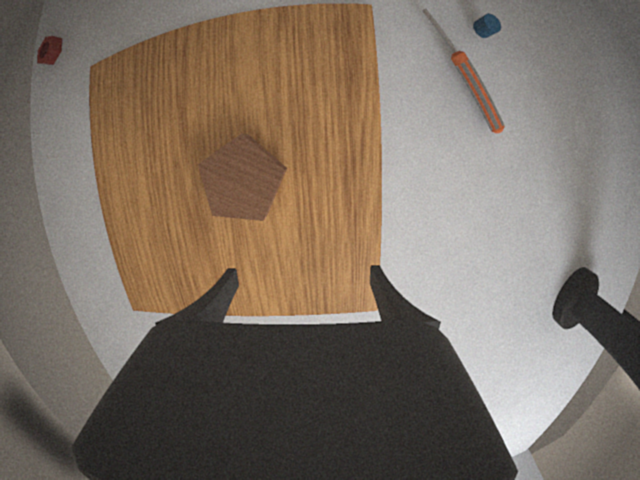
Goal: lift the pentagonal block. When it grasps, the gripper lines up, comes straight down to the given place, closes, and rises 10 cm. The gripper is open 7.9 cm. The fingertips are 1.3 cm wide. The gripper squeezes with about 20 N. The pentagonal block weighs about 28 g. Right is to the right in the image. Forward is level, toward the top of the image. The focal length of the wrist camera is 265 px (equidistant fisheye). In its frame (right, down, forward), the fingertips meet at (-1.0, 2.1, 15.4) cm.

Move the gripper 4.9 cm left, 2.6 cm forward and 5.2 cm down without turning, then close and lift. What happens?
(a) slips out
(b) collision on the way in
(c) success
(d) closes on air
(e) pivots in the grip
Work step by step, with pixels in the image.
Open fingertips: (195, 214) and (293, 209)
Their height above the table: 1.0 cm
Way in: clear.
The fingers overlap it by 0.7 cm from their tips.
Width at the pads: 4.6 cm
Once gripped, the pads press on it about 20° from head-on.
Weight: about 28 g
Center of mass: (241, 179), 2.4 cm horizontally from the middle of where it's gripped
The pads can hold that.
Answer: c

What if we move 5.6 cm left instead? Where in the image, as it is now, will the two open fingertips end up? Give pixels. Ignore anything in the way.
(160, 273) and (273, 274)

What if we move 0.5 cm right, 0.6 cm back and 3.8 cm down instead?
(259, 260) and (366, 257)
